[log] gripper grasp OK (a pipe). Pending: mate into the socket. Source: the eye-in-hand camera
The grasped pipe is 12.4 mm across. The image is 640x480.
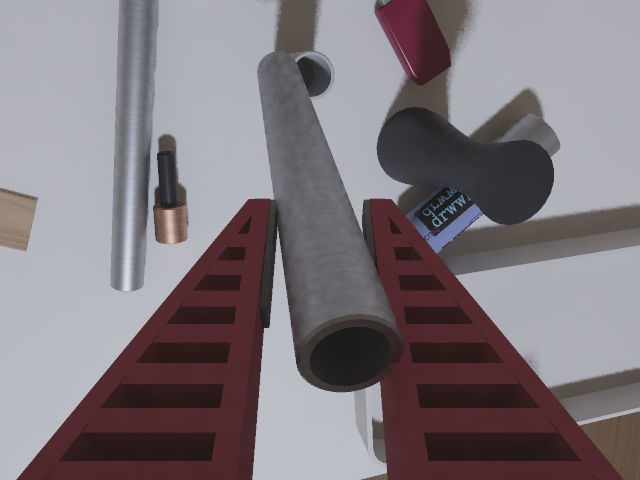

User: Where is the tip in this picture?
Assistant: [278, 73]
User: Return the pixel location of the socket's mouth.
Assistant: [311, 76]
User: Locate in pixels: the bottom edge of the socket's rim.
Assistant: [311, 96]
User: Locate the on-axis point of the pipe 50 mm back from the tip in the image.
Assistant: [295, 138]
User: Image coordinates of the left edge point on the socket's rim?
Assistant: [292, 76]
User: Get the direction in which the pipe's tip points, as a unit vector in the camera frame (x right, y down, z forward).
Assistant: [-0.14, -0.55, 0.82]
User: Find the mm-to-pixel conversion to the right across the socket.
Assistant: 3.1
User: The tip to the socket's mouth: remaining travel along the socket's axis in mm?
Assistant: Can't tell exactly from nearly end-on: roughly 0 to 15 mm. A look from the side would help.
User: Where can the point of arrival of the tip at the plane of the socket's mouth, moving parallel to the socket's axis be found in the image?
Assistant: [274, 72]
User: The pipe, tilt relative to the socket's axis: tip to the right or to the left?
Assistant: right
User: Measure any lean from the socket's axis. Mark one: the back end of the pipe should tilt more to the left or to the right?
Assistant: right
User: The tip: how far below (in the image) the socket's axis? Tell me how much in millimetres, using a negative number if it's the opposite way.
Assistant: -1.0
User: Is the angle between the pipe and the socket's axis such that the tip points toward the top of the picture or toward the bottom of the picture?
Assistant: up
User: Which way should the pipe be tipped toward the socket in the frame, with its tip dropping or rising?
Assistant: dropping
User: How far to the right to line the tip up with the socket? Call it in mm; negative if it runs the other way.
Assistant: 12.1
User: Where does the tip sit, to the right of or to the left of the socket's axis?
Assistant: left
